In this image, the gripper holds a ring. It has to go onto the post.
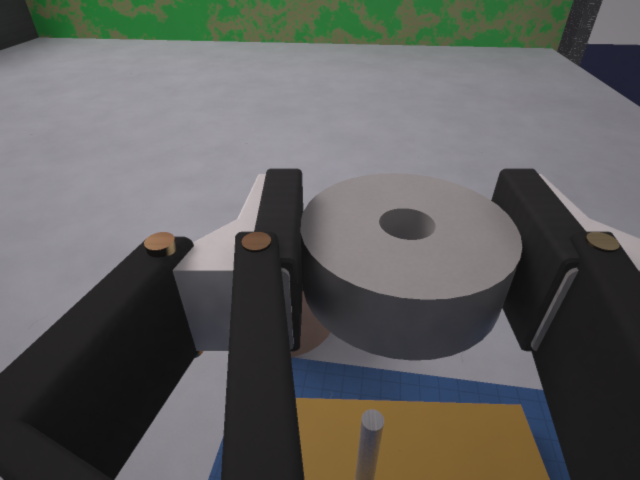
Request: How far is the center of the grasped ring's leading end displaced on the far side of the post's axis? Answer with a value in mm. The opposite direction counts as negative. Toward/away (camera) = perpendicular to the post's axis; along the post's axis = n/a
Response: 2

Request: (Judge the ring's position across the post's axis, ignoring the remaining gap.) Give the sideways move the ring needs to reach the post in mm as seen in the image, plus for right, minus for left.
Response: -1 mm

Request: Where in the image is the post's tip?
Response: (372, 419)

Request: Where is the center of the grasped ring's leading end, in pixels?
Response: (398, 281)

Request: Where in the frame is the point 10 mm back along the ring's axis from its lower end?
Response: (404, 244)

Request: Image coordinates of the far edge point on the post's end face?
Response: (374, 409)

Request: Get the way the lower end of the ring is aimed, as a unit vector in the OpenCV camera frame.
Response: [0.01, 0.80, 0.60]

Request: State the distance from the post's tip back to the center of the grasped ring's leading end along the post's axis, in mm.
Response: 53

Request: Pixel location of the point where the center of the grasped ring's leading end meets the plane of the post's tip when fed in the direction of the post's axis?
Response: (378, 414)
